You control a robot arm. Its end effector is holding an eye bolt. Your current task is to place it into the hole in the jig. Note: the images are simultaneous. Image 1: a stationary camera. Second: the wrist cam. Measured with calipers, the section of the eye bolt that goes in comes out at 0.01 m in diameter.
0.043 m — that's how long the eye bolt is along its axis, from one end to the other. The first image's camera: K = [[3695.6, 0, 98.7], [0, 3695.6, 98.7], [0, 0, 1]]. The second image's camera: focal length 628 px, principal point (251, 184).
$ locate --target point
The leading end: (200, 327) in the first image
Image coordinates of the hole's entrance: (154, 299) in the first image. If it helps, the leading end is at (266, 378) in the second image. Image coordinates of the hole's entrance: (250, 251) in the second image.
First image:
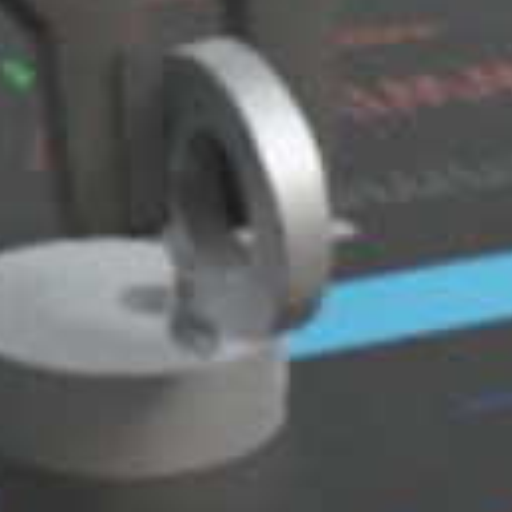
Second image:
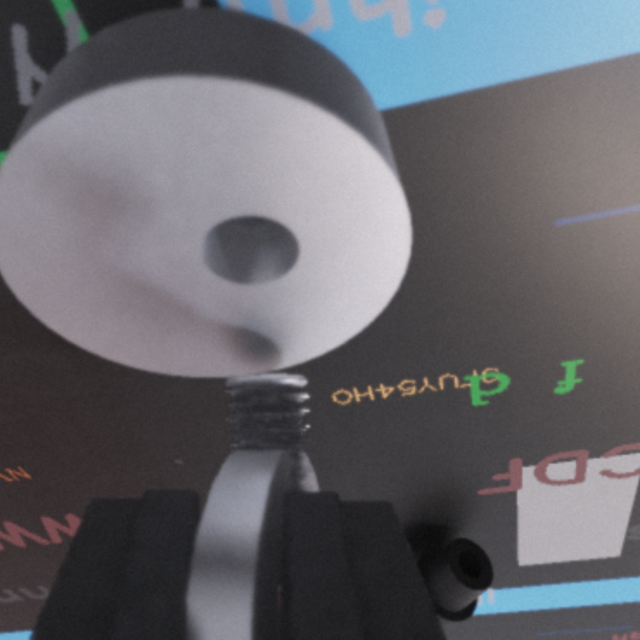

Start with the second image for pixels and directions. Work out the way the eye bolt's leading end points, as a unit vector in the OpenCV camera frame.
[-0.02, -0.92, 0.38]
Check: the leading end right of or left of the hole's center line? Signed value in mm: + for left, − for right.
-1.7
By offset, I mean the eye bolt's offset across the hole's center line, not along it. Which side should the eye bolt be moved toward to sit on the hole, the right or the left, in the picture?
left
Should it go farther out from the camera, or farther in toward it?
Farther in toward the camera, 17.8 mm.
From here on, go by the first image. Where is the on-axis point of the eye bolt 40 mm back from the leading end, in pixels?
(252, 106)
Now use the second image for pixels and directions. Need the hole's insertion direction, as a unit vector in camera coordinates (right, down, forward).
[0.00, -0.64, 0.77]
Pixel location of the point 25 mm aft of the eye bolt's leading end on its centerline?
(273, 632)
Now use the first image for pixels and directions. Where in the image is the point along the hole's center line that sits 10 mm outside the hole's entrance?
(156, 225)
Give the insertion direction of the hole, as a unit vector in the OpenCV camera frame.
[-0.02, 0.94, 0.33]
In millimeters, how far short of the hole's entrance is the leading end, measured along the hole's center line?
3.5 mm
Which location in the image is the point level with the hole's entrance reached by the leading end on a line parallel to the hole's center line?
(199, 353)
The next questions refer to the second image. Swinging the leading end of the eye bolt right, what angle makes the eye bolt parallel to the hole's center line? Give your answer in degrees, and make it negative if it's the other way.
+1
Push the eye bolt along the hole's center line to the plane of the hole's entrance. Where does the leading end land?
(265, 353)
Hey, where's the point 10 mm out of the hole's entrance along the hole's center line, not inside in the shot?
(249, 330)
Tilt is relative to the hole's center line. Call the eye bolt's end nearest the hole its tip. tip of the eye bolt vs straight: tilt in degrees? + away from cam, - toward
-28°
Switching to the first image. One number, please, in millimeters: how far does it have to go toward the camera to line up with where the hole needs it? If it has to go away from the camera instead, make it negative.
-16.9 mm
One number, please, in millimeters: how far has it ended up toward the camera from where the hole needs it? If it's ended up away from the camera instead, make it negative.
+16.9 mm
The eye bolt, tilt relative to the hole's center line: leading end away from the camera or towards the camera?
away
